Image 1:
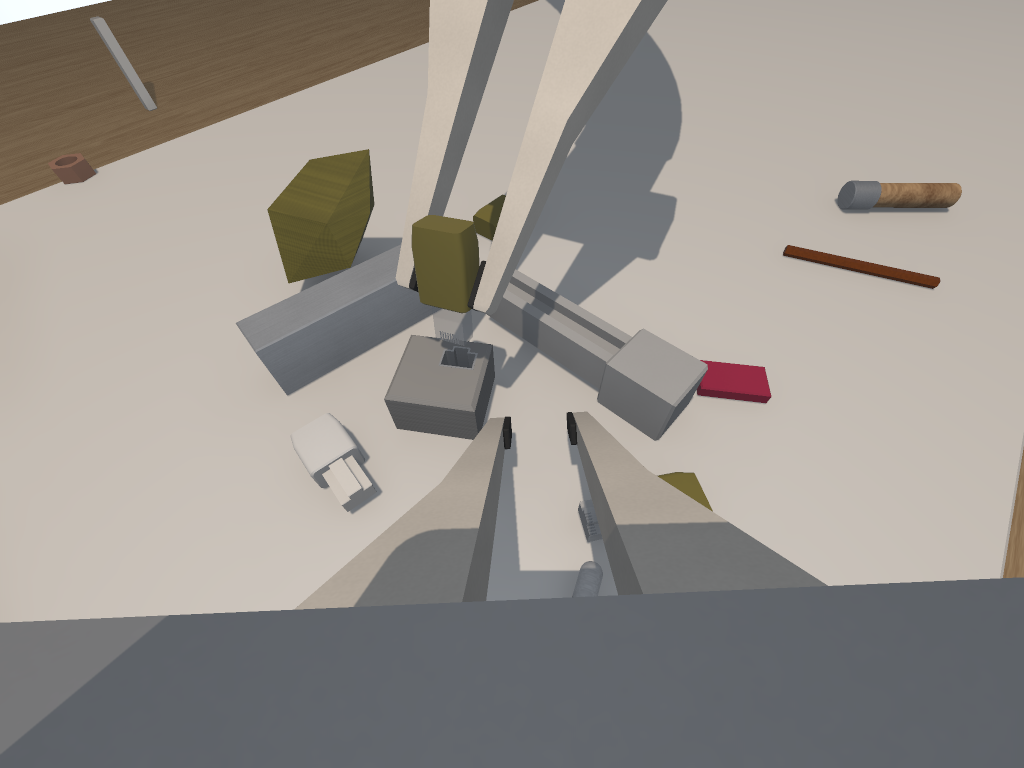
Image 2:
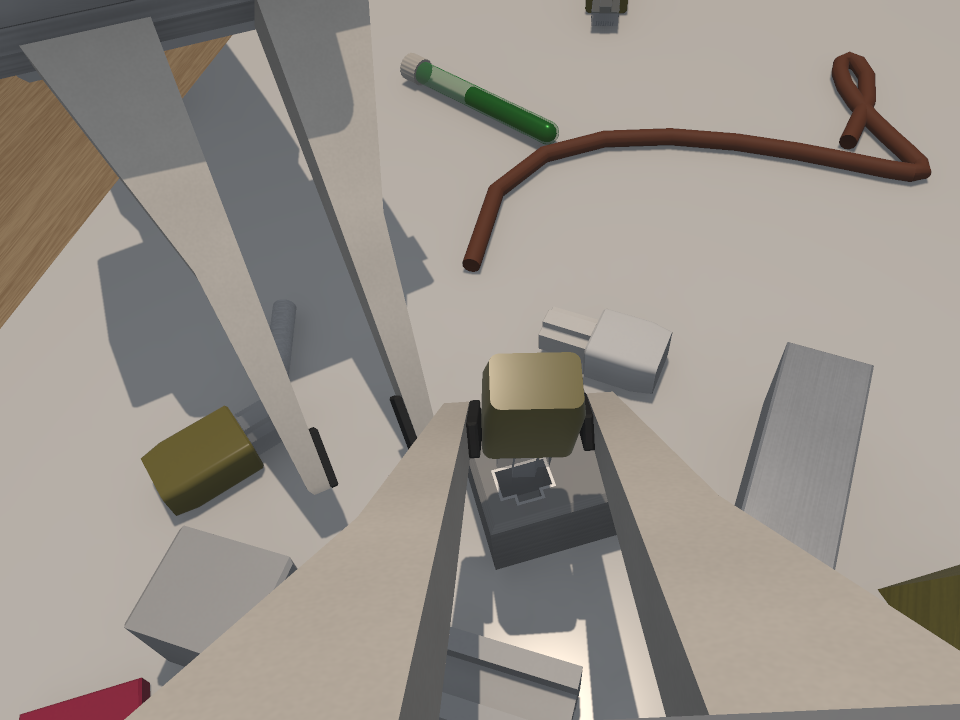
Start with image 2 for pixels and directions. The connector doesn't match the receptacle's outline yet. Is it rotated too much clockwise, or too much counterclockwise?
It's rotated too much clockwise.
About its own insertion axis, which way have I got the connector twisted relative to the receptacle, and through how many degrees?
Clockwise, through 14 degrees.
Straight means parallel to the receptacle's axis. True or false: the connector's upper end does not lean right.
false
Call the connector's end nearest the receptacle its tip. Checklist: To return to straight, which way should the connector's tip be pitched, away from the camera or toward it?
The tip should be pitched 12° toward the camera.
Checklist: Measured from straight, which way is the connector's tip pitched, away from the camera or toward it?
The tip is pitched 12° away from the camera.
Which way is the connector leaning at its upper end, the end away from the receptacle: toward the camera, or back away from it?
Toward the camera
